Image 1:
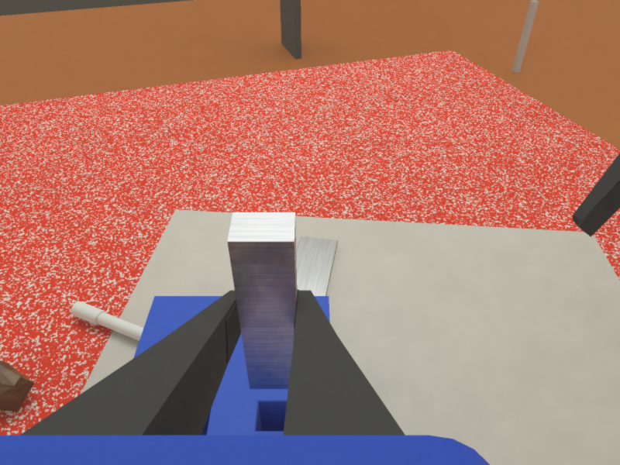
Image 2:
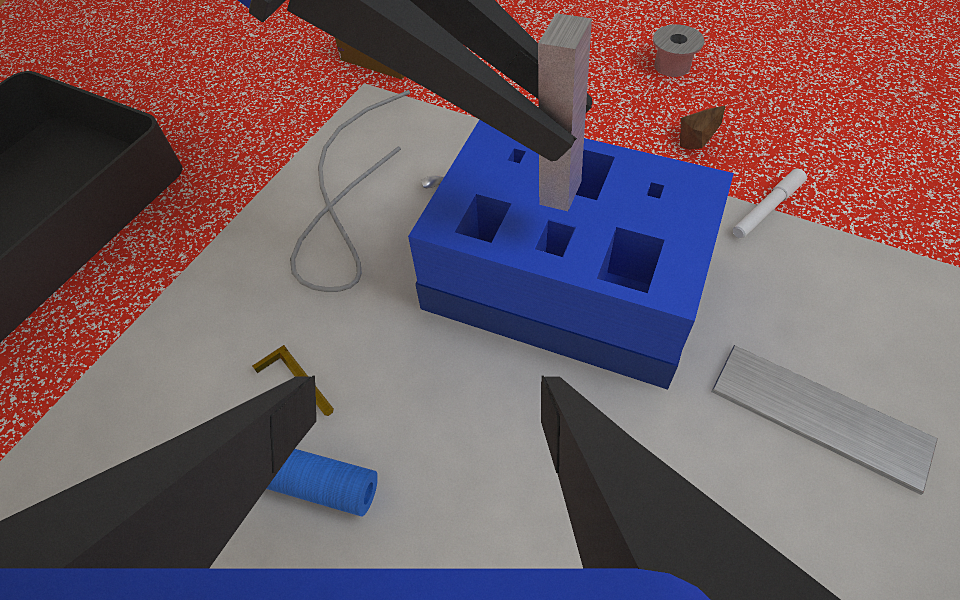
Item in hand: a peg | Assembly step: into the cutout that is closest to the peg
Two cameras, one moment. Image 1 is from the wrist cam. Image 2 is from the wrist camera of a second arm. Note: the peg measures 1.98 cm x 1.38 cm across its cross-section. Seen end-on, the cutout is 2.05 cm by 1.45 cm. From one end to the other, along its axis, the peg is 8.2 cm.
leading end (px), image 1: (274, 374)
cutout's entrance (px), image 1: (279, 415)
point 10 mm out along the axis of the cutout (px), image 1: (278, 403)
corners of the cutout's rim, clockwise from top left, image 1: (258, 401), (301, 401), (301, 430), (255, 430)
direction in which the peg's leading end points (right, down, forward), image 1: [0.00, 0.75, 0.66]
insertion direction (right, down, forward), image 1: [0.00, 0.78, 0.63]
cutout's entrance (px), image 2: (555, 237)
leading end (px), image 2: (560, 193)
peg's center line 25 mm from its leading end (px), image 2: (561, 151)
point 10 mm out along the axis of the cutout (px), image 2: (556, 224)
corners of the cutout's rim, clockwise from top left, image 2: (548, 219), (575, 226), (562, 256), (534, 248)
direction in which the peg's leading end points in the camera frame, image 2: [0.08, 0.58, 0.81]
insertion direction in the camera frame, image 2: [0.04, 0.57, 0.82]
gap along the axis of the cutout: 31 mm
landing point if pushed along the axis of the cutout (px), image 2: (556, 237)
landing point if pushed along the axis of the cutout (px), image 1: (278, 414)
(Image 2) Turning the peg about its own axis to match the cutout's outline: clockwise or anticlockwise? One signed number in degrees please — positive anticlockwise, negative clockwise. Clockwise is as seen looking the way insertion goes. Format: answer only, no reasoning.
0
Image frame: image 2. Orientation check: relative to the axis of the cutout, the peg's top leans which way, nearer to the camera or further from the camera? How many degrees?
1° further
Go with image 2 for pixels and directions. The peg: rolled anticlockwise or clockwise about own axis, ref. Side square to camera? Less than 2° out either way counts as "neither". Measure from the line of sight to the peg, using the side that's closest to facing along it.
clockwise
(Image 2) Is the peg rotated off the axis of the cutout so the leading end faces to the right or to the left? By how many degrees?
2° right
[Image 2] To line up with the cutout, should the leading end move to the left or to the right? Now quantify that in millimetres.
1 mm left
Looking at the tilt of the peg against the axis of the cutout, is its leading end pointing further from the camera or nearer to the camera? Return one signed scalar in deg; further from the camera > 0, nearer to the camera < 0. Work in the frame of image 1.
2
